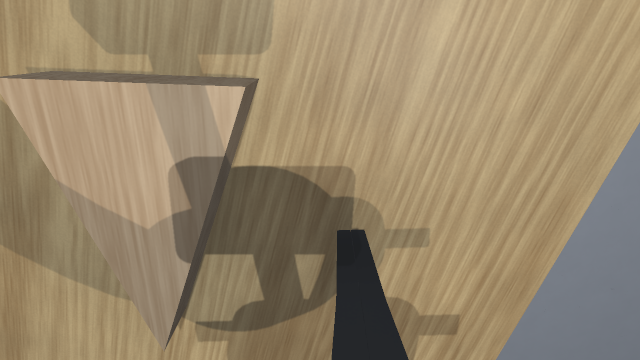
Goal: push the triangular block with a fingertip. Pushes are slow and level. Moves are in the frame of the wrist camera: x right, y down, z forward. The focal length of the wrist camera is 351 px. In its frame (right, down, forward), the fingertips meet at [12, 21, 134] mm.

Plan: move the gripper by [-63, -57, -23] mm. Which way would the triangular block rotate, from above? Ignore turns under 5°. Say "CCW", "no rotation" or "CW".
CCW
